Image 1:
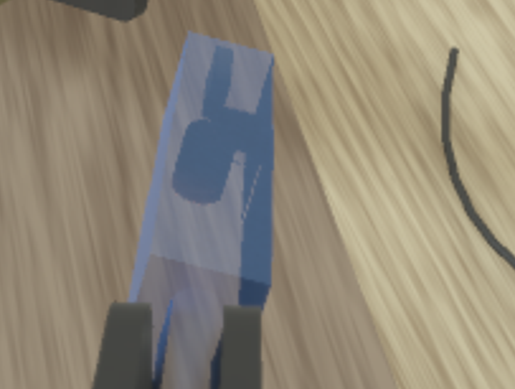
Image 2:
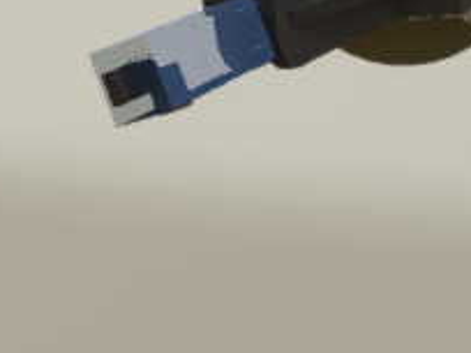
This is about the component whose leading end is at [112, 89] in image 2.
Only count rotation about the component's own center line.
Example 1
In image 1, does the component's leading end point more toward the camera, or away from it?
Away
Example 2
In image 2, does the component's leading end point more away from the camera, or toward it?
Toward
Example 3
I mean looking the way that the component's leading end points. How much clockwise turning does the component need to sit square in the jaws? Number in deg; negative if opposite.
-14.0
